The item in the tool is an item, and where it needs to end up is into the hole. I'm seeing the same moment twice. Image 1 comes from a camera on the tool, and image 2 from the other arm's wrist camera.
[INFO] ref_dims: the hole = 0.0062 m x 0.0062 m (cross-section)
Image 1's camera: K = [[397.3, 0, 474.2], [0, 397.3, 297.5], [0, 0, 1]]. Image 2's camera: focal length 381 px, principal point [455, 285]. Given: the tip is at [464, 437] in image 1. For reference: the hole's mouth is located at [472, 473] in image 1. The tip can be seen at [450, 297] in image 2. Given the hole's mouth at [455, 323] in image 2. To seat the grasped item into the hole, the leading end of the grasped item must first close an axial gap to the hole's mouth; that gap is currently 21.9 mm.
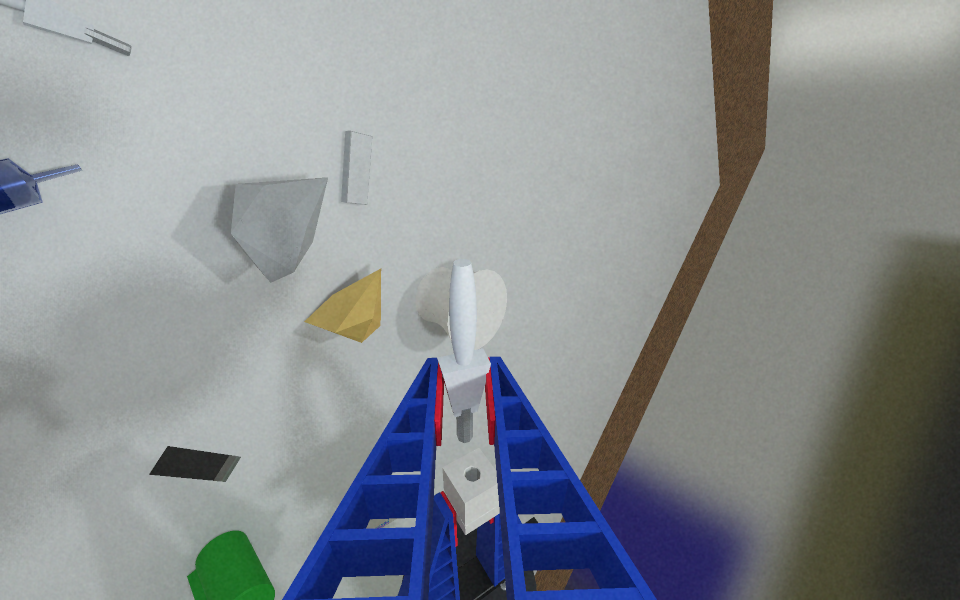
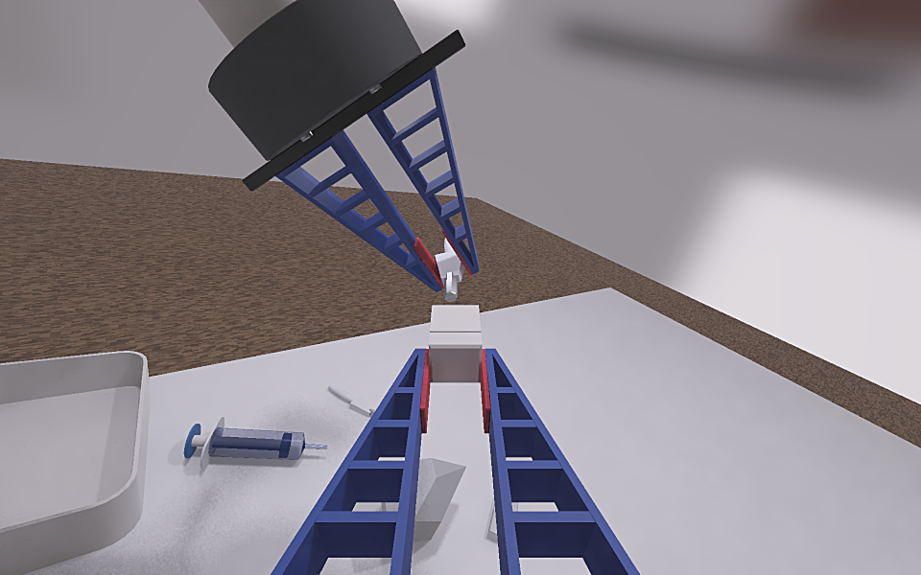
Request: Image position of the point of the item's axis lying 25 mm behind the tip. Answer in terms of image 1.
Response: [464, 389]
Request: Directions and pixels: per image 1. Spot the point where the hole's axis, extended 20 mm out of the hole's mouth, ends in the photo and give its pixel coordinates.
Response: [472, 441]
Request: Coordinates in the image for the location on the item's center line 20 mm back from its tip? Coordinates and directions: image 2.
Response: [450, 275]
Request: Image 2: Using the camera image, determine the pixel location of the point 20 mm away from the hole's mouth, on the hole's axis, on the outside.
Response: [455, 296]
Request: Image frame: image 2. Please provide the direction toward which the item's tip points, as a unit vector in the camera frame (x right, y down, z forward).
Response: [0.00, 0.52, -0.85]
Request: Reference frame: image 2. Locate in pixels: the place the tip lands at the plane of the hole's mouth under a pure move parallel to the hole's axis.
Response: [449, 327]
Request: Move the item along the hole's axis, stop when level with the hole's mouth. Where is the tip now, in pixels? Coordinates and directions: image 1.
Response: [465, 472]
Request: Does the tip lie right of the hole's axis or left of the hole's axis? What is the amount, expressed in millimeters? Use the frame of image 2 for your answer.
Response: 2.1 mm left
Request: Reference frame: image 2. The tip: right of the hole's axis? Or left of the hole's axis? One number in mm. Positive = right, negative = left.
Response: -2.1
